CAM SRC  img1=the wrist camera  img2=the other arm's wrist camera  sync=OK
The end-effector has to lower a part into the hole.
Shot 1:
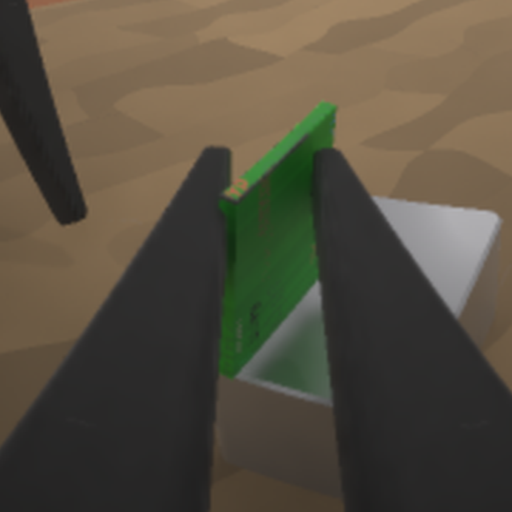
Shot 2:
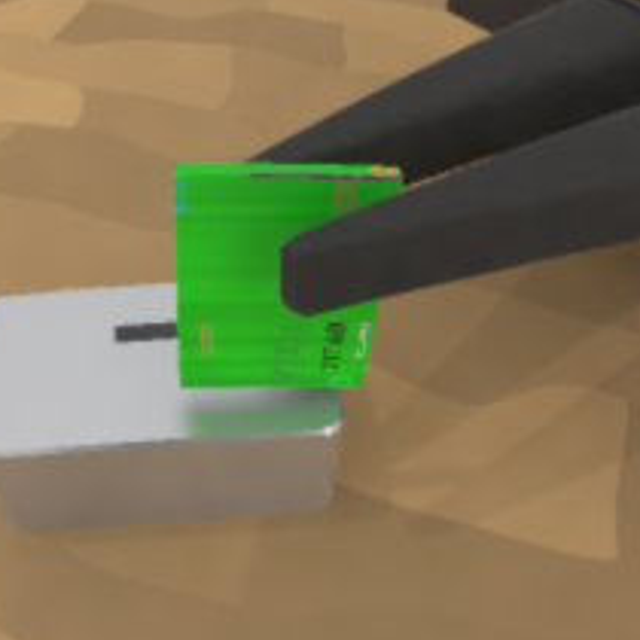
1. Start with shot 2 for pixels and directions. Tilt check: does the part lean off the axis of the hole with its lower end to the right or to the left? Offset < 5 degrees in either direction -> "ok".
ok

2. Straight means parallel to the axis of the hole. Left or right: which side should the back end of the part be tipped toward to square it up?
Left

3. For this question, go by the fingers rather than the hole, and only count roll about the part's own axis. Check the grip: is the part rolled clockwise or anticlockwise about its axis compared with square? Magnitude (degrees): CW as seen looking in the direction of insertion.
30 degrees clockwise

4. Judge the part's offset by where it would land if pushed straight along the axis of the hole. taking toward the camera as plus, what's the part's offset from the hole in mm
+12 mm

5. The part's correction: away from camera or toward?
Away from the camera.

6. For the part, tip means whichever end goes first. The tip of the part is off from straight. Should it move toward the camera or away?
away

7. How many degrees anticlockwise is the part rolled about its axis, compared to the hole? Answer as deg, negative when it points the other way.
-1

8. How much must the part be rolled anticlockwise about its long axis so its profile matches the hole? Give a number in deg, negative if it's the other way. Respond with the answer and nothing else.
1

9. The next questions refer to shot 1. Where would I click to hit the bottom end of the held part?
(273, 323)

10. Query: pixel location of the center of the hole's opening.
(381, 320)

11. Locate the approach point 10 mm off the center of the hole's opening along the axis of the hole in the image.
(381, 268)

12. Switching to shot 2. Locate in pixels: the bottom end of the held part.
(271, 382)

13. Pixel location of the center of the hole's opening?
(202, 328)

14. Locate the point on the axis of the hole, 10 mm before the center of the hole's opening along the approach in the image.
(198, 279)

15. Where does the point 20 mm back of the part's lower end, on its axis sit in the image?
(282, 259)

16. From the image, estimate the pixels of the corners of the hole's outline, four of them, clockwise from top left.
(114, 325), (289, 314), (291, 331), (113, 343)

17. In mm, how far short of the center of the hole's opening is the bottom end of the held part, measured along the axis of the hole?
3 mm

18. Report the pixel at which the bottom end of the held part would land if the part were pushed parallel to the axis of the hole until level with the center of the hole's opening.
(271, 393)

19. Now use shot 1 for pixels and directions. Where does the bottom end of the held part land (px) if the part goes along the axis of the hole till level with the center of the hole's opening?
(274, 336)

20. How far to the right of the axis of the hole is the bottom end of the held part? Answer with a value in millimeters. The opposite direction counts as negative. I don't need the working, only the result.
-15

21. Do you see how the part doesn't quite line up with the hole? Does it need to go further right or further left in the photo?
It needs to go further right.

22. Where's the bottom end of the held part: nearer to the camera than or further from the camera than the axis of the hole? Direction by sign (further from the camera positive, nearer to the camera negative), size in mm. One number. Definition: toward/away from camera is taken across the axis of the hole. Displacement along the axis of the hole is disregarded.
-2

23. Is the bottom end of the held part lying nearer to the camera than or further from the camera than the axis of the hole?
nearer
